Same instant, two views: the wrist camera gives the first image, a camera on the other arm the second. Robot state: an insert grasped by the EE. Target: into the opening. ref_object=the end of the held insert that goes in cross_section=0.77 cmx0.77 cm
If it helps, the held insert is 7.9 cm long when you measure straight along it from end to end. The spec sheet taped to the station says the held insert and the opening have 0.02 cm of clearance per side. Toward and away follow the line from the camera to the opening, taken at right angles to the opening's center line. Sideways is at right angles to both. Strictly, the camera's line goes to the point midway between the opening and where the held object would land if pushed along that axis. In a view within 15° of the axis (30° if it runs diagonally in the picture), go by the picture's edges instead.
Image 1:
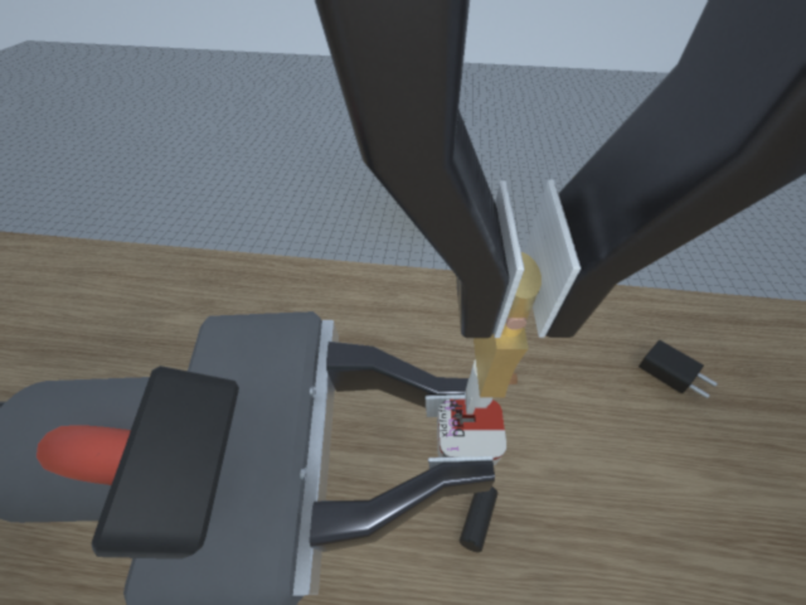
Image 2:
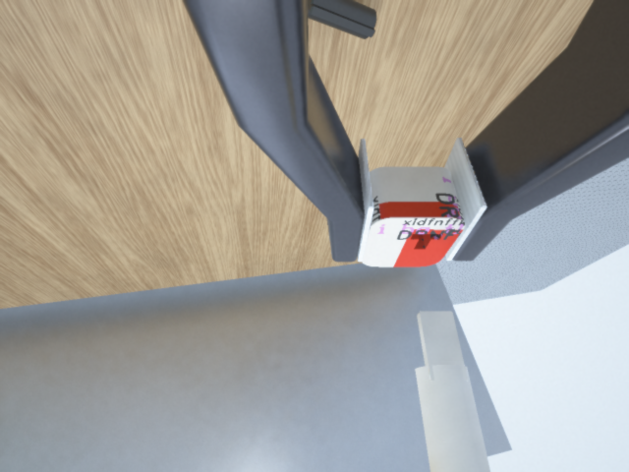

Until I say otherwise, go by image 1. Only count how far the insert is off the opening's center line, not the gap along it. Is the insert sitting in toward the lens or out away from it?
in
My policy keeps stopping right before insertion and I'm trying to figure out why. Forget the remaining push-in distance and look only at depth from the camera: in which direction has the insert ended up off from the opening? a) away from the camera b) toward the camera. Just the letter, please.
b
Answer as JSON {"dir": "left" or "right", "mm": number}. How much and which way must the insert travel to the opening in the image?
{"dir": "left", "mm": 1.7}
